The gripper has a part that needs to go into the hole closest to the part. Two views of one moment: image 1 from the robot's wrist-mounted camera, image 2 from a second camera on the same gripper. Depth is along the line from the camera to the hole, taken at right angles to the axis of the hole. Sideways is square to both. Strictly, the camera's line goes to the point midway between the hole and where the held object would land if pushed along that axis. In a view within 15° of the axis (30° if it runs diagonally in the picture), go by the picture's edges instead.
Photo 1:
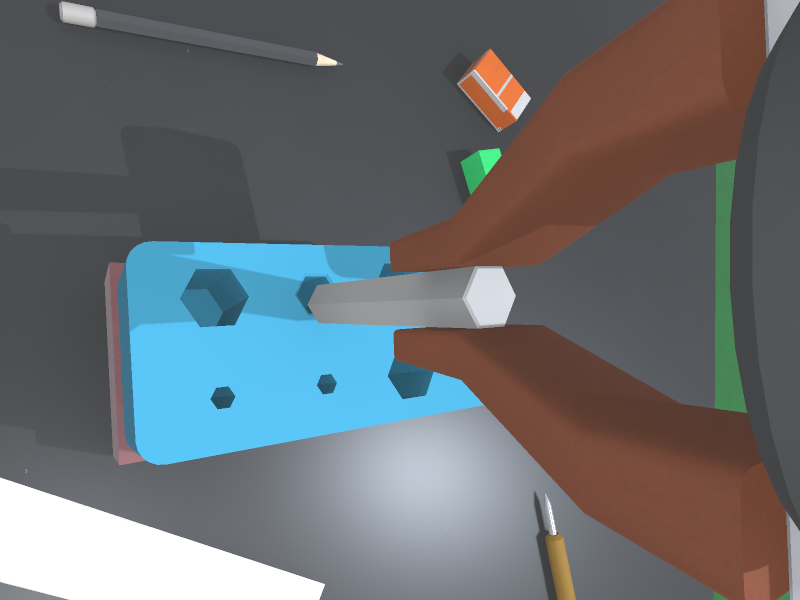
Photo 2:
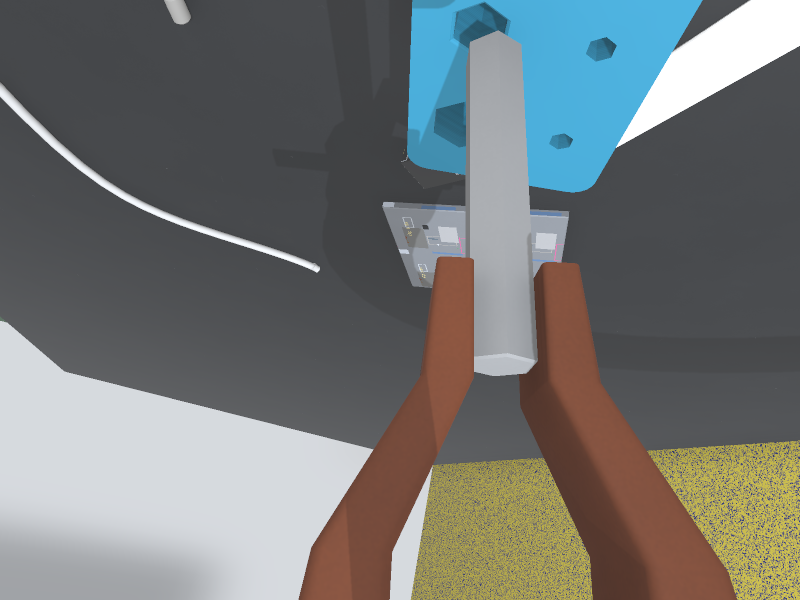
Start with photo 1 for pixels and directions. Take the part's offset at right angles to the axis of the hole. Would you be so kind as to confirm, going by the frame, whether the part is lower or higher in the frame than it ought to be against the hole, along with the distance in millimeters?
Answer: Lower, 4.1 mm
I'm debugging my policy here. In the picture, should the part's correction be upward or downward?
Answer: Upward
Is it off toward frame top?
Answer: No
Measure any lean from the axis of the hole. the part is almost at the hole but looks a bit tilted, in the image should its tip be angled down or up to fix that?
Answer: its tip should be angled down.
